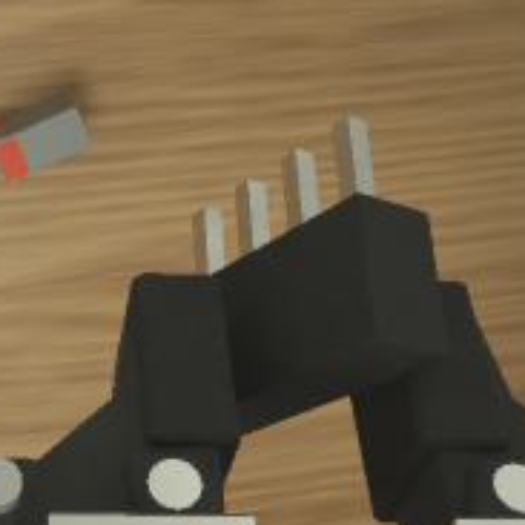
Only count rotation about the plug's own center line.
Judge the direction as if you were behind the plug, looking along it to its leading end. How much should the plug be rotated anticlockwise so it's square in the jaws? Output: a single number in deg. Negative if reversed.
26
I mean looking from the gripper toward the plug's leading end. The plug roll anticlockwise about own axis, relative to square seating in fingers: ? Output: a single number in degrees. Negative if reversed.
-26
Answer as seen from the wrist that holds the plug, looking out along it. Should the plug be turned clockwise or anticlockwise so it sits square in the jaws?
Anticlockwise
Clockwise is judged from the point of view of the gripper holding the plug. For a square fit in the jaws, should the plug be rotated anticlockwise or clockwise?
Anticlockwise
